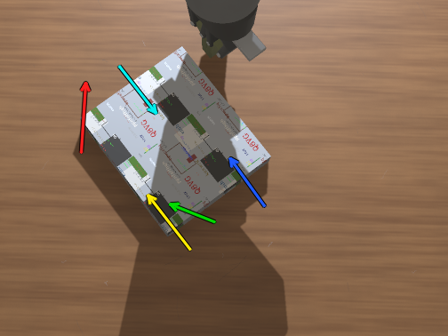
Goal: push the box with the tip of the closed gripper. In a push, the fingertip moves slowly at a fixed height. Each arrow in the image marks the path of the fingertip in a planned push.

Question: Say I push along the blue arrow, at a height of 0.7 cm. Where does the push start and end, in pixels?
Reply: From (264, 205) to (230, 158)

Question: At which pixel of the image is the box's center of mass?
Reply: (174, 140)

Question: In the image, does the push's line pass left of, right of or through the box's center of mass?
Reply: Right of it

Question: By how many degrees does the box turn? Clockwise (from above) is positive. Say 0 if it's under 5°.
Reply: -7
